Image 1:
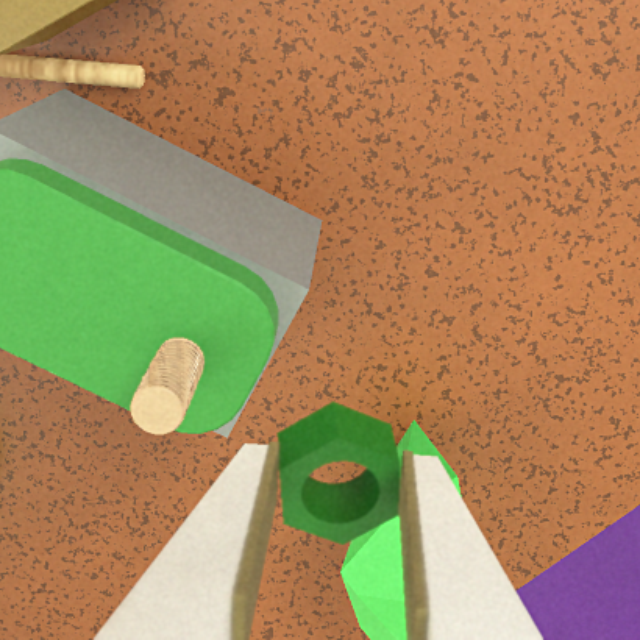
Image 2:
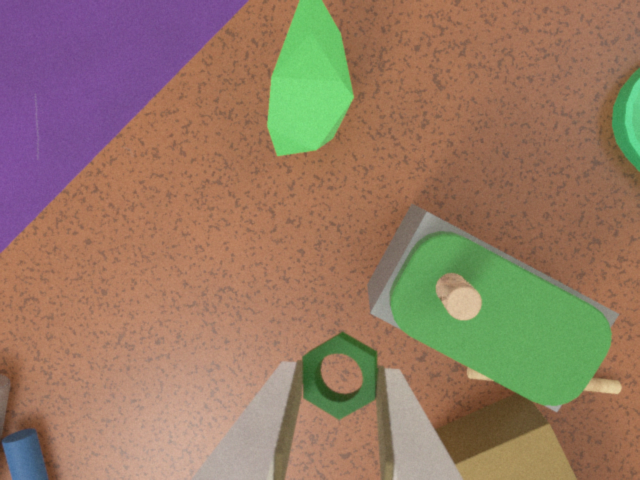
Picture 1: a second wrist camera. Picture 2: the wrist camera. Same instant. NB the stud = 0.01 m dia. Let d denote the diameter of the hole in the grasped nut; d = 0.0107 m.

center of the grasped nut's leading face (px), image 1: [335, 453]
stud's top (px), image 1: [156, 411]
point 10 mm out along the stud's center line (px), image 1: [143, 439]
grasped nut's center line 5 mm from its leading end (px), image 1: [338, 476]
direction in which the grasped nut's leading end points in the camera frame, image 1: [-0.05, -0.45, 0.89]
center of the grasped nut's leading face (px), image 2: [343, 370]
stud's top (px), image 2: [464, 303]
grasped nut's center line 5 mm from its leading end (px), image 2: [340, 374]
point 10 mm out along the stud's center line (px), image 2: [471, 312]
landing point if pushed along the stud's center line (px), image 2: [345, 335]
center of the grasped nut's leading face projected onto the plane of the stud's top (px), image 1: [342, 365]
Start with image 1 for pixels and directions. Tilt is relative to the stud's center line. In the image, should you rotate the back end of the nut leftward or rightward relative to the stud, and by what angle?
Leftward, 9°
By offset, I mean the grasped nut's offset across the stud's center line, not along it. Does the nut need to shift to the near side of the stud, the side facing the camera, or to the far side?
far
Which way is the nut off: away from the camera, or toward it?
toward
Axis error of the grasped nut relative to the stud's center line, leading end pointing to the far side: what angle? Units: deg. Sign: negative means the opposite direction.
-6
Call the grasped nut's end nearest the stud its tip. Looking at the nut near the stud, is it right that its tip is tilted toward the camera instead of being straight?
Yes
